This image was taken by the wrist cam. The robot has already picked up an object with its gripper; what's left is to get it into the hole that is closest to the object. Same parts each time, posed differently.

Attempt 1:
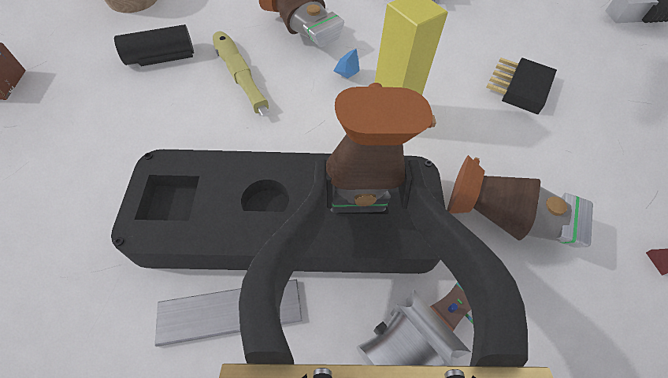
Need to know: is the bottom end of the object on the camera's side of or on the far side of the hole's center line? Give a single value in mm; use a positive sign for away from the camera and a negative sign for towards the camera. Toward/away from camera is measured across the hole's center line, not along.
-0.8
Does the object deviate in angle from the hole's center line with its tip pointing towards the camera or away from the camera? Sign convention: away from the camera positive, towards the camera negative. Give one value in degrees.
-0.9
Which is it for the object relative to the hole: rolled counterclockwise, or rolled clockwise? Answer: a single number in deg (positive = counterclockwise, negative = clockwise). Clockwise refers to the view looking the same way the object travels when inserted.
5.0
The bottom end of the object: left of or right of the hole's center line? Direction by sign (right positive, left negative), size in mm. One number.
-2.3
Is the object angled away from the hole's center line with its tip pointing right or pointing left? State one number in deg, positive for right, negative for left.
-3.7
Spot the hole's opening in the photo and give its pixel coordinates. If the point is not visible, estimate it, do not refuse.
(361, 201)

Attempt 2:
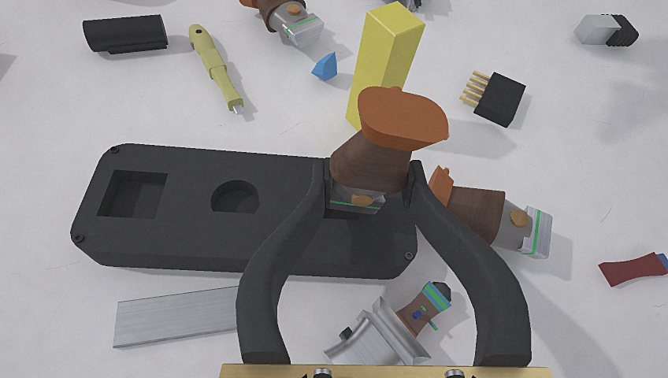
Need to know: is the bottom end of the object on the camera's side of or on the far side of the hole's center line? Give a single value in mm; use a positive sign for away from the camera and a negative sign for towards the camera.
3.5
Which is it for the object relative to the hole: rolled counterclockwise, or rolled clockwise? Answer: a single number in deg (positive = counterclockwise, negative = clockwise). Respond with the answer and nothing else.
0.0
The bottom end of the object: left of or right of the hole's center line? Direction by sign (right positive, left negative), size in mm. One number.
7.4
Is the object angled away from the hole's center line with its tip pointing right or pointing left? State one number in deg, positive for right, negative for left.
-8.7
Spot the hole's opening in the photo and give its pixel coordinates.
(332, 206)

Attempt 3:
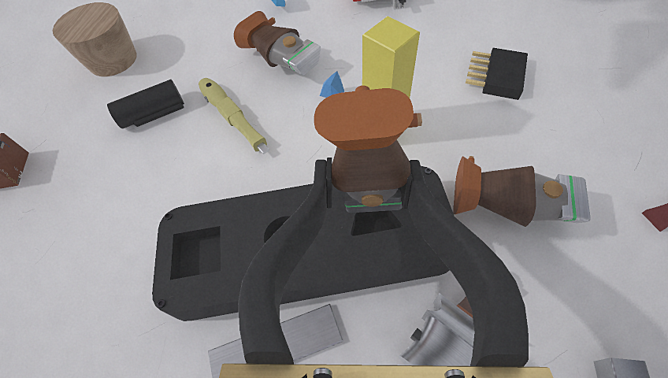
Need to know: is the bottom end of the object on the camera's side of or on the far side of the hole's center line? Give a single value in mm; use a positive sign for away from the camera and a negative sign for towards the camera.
2.5
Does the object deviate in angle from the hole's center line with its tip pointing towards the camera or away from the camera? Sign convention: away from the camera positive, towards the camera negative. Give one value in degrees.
1.7
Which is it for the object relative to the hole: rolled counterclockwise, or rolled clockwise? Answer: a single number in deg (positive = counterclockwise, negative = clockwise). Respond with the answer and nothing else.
-10.0
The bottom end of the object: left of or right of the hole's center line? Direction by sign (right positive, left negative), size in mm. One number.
-0.9
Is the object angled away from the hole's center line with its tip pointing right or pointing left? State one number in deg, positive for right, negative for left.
5.0
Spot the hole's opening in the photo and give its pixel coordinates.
(374, 220)

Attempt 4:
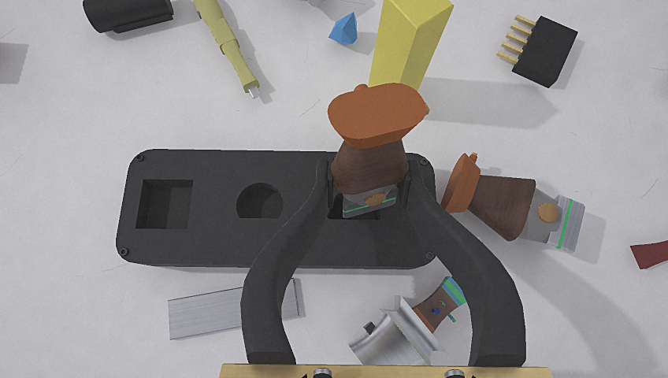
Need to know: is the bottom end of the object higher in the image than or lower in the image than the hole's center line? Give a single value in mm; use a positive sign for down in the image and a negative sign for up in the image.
-1.7
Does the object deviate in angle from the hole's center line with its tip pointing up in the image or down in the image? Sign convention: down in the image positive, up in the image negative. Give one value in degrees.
15.7
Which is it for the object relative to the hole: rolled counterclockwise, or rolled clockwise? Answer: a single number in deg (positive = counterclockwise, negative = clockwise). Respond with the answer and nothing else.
17.9
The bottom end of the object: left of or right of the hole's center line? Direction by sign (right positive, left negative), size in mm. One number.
5.4
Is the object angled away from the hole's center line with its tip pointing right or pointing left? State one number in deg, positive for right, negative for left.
1.1
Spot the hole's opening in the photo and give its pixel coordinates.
(354, 206)

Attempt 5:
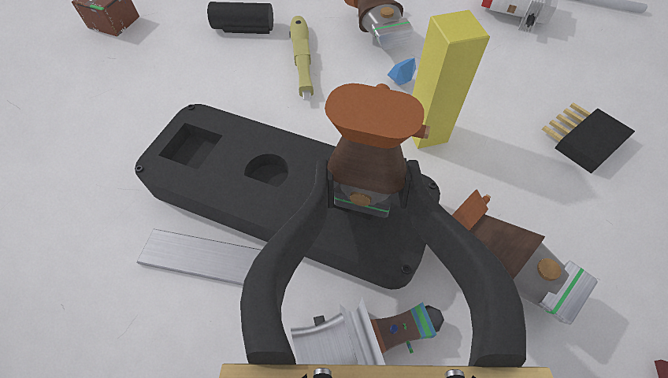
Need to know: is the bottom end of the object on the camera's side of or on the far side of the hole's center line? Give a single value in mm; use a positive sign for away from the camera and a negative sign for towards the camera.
-1.8
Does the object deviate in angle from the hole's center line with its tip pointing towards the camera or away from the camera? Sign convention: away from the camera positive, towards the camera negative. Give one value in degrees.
0.0
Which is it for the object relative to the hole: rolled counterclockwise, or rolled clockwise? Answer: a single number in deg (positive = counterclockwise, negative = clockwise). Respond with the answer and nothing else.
6.0
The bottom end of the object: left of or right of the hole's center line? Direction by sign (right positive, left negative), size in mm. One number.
6.8
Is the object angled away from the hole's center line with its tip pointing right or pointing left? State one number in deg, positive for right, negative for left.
0.0
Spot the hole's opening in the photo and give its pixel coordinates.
(350, 200)

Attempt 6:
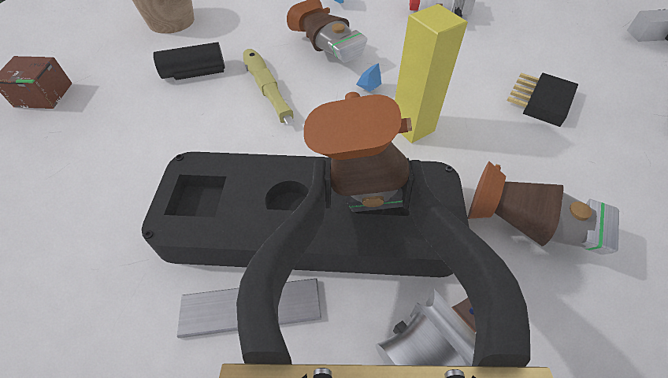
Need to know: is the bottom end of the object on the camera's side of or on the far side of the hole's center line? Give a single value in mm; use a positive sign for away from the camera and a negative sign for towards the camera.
0.0
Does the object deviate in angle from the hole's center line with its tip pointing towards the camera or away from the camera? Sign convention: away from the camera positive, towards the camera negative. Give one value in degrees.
13.2
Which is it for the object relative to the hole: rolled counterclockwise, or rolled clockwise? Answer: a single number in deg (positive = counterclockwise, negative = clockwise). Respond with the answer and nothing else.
2.6
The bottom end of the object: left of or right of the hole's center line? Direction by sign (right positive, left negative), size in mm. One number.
-2.5
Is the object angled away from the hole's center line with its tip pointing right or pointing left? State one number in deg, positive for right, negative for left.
11.7
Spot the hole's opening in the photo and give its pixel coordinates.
(381, 203)

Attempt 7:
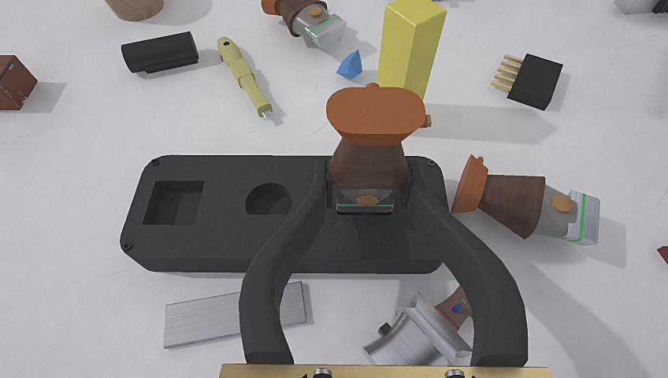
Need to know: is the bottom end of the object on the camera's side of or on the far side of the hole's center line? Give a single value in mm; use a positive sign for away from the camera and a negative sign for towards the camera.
0.0
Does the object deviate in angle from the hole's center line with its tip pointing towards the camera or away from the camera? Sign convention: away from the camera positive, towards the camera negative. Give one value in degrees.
0.0
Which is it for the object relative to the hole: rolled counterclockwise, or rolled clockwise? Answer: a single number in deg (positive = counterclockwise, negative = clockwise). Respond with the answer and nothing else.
0.0
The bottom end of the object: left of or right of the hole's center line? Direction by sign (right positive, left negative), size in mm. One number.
0.0
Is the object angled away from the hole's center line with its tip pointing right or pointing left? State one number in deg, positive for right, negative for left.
0.0
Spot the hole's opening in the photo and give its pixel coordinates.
(363, 203)

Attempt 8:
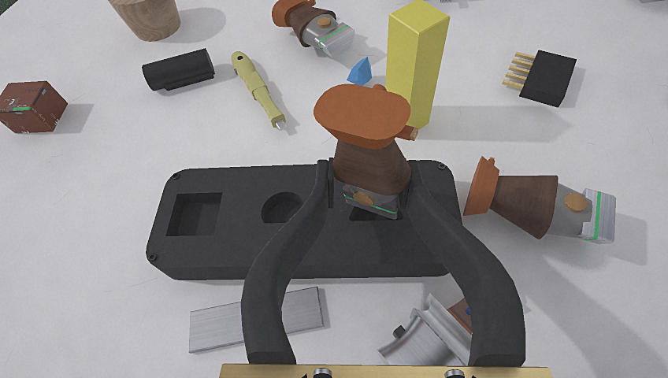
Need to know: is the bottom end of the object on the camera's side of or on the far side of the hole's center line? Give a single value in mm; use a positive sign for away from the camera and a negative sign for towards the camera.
0.1
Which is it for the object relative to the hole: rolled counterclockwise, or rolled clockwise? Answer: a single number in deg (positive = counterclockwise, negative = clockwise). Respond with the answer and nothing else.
-25.9
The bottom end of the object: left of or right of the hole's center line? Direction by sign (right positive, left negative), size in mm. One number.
-0.1
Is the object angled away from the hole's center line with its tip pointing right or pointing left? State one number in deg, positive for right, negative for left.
5.6
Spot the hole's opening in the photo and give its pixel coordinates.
(375, 208)
